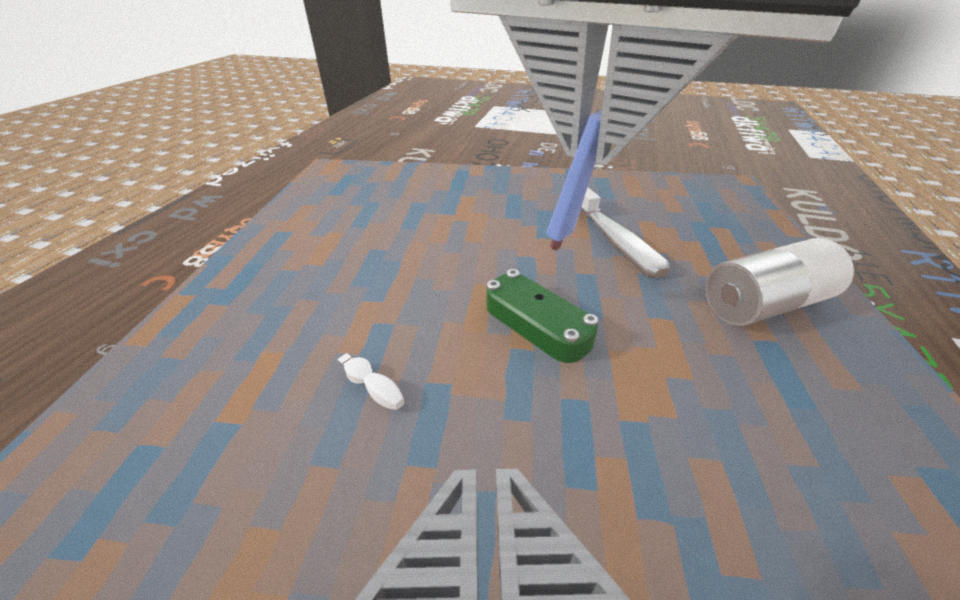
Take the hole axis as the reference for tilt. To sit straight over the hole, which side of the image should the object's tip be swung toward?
Right
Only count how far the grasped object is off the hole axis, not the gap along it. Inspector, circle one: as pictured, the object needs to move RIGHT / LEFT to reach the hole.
Left
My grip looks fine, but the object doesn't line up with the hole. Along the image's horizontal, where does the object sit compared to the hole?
To the right of it.
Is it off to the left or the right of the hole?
right
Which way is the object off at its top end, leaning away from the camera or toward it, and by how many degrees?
Toward the camera, 7°
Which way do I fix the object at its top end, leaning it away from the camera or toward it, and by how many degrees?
Away from the camera, 7°
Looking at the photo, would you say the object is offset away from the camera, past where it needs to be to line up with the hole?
Yes
